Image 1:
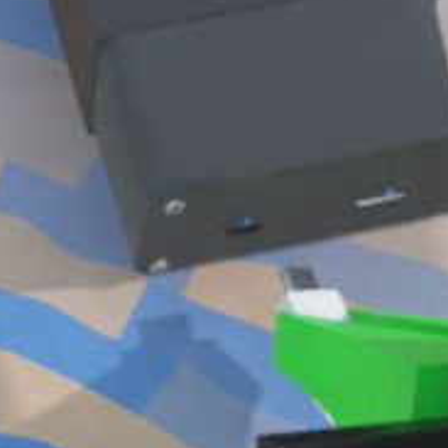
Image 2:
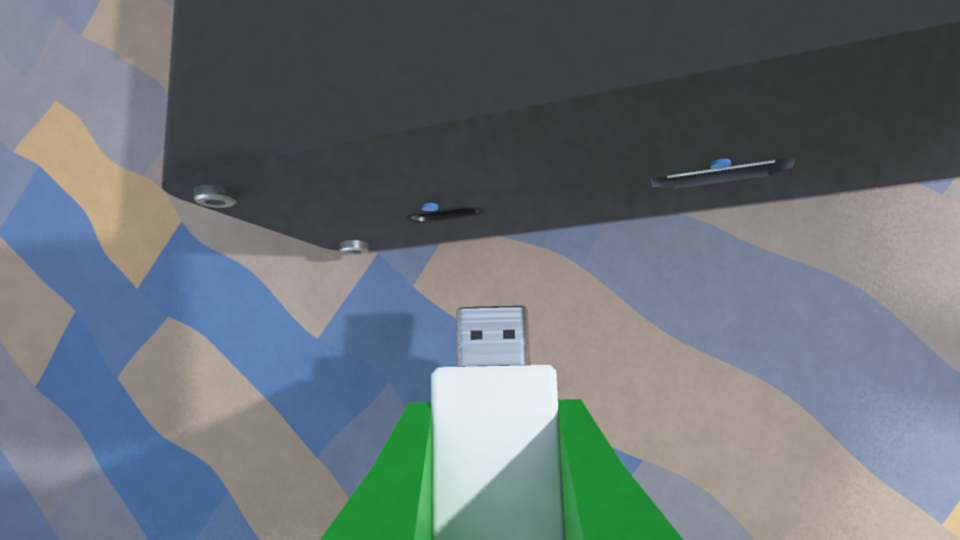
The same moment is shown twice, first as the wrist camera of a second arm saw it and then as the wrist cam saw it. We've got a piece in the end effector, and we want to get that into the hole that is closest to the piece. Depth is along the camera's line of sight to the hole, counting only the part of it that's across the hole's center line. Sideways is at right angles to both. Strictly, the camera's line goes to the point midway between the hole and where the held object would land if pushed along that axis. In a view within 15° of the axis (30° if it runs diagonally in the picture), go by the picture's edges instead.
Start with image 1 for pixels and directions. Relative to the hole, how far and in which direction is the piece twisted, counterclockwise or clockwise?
It's twisted 19° clockwise.
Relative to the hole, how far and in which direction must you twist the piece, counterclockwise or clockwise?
Twist it 19° counterclockwise.
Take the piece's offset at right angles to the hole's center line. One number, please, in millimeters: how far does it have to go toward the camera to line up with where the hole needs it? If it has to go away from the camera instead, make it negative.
-1 mm
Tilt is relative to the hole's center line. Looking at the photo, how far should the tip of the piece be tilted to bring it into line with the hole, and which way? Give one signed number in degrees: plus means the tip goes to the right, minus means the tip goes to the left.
3°
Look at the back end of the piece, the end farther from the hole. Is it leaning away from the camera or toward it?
Toward it
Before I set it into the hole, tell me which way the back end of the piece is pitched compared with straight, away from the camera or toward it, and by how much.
Toward the camera by 5°
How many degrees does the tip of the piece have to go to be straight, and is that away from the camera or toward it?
5°, toward the camera
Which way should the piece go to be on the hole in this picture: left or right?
left
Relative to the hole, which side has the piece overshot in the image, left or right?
Right
